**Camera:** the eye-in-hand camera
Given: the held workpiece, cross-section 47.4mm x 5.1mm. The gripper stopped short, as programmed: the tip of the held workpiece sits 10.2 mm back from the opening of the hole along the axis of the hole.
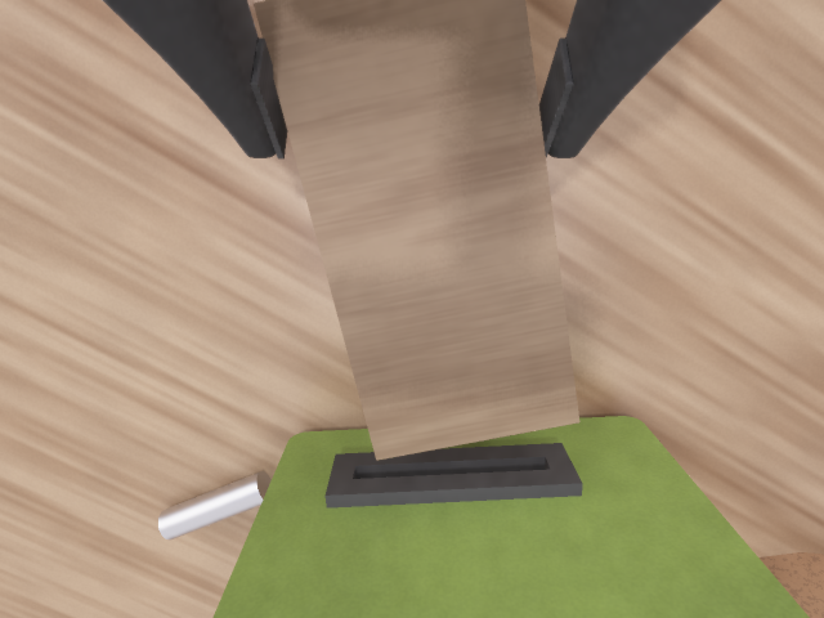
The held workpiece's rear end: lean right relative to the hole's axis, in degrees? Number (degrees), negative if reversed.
-9
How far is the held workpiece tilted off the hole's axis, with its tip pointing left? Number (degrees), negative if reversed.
-9
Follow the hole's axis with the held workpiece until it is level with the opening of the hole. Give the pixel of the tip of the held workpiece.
[476, 473]
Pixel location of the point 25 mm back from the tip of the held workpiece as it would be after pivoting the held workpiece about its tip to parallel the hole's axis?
[473, 336]
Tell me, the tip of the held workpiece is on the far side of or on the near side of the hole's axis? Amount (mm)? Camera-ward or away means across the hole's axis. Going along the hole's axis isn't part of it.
2 mm to the near side
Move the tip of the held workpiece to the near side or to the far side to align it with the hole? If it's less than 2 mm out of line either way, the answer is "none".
Far side
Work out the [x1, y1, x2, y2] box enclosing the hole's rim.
[352, 456, 550, 479]
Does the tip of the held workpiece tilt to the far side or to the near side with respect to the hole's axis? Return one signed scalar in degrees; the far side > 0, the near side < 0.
1
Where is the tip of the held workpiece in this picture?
[475, 436]
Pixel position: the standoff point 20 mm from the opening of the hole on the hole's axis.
[447, 394]
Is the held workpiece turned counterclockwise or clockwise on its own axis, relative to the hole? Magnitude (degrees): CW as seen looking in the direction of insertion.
0°
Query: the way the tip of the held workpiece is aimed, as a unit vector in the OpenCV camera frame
[0.21, 0.93, 0.29]
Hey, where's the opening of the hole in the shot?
[450, 467]
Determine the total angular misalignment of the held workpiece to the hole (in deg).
9
